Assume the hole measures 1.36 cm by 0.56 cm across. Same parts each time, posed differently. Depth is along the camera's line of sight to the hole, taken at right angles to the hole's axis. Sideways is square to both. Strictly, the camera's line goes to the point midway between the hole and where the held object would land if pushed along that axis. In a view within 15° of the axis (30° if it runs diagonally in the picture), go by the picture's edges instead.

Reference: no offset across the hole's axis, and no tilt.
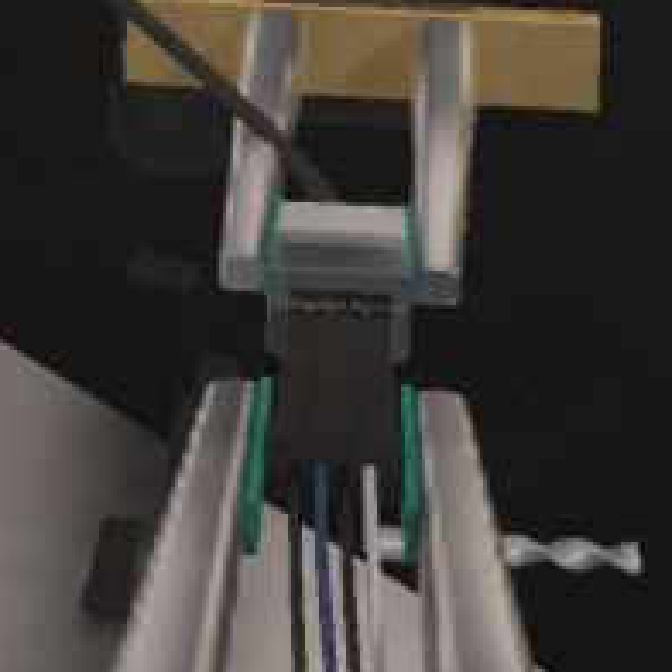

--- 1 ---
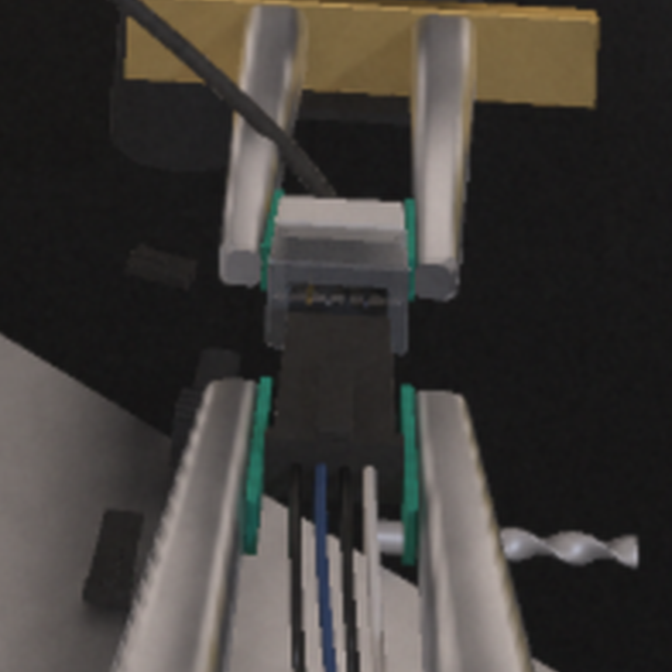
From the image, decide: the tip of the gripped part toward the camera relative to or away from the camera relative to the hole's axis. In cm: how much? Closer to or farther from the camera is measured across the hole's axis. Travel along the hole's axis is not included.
0.00 cm
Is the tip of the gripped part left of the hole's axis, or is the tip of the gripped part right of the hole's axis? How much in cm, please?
right, 0.03 cm
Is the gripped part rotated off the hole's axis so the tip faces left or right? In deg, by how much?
0 degrees
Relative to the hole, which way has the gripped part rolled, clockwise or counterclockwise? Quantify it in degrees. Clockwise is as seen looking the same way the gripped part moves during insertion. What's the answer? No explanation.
0 degrees
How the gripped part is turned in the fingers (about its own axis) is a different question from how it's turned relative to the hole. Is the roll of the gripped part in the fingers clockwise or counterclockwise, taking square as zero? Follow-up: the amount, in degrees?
0 degrees
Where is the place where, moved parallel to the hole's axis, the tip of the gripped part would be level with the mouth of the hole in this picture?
(339, 308)

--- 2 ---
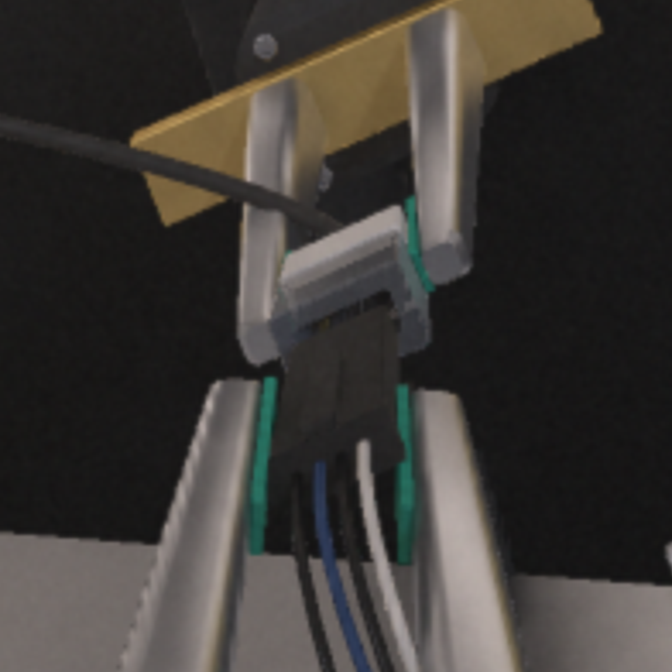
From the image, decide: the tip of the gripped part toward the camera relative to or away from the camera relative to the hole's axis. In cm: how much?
away, 0.01 cm
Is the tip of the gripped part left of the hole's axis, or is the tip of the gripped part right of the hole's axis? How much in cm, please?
left, 0.01 cm
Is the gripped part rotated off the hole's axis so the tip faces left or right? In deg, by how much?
0 degrees
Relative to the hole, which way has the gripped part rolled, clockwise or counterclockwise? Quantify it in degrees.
0 degrees
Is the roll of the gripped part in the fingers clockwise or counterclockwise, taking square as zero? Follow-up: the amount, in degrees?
counterclockwise, 26 degrees
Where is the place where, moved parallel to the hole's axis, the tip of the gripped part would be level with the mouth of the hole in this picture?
(347, 333)

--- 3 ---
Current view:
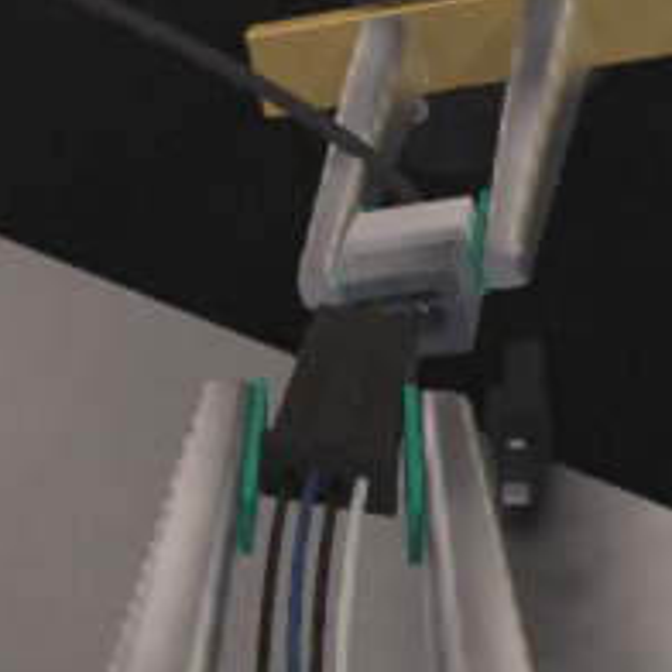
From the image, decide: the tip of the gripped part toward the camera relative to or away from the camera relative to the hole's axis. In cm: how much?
toward, 0.28 cm
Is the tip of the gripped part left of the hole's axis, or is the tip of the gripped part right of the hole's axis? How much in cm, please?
left, 0.28 cm
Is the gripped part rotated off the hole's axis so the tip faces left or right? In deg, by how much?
left, 3 degrees
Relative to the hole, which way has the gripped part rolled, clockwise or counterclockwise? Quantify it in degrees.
clockwise, 15 degrees
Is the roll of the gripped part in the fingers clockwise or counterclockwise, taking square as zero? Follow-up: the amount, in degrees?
counterclockwise, 1 degree
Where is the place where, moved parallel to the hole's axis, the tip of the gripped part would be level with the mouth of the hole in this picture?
(383, 287)

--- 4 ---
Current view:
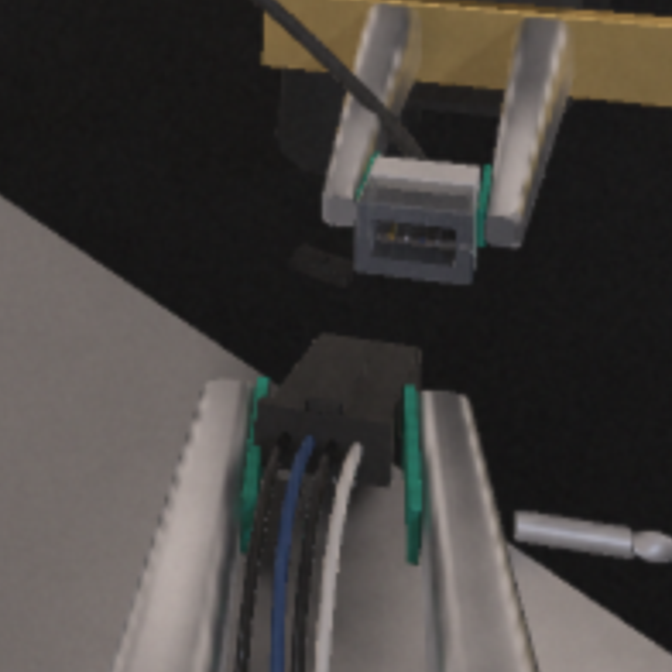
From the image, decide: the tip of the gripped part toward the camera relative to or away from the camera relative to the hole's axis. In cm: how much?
toward, 0.05 cm
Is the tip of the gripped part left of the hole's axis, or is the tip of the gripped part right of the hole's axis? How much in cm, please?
left, 0.14 cm
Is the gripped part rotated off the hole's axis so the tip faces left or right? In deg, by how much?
right, 5 degrees
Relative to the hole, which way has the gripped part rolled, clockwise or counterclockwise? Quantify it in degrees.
0 degrees
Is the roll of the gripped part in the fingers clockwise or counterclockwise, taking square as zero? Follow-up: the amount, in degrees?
clockwise, 2 degrees
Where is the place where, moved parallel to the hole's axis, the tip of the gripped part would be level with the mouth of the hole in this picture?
(405, 236)

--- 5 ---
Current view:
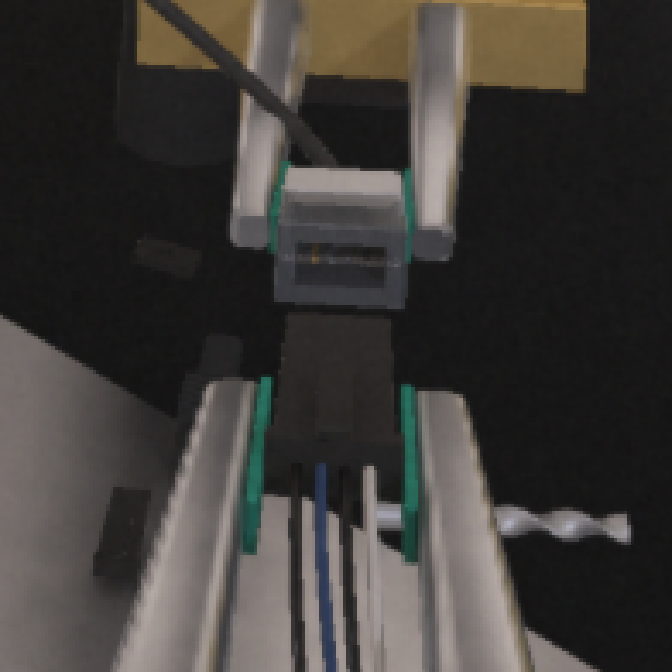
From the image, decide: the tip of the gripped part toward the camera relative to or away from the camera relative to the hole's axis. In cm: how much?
0.00 cm
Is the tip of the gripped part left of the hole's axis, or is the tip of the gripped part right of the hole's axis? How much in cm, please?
0.00 cm
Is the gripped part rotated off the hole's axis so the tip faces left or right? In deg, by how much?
0 degrees
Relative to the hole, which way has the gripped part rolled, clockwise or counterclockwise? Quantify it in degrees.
0 degrees
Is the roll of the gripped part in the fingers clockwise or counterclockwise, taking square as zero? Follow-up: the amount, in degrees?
0 degrees
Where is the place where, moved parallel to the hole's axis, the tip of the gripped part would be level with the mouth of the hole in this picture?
(340, 265)

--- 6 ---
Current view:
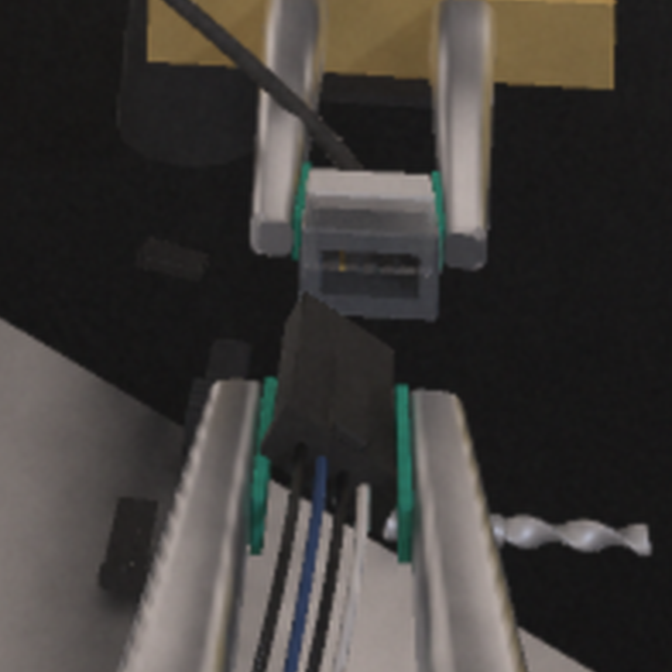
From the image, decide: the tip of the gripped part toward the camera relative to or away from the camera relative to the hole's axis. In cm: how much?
away, 0.35 cm
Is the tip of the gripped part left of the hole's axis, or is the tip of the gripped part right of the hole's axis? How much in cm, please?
left, 0.40 cm
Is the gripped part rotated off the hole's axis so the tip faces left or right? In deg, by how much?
0 degrees
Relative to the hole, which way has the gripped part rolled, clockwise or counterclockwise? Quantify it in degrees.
clockwise, 29 degrees
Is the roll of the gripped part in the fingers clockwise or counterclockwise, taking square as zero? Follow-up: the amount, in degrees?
clockwise, 29 degrees
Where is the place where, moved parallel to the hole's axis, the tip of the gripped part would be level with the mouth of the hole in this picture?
(339, 302)
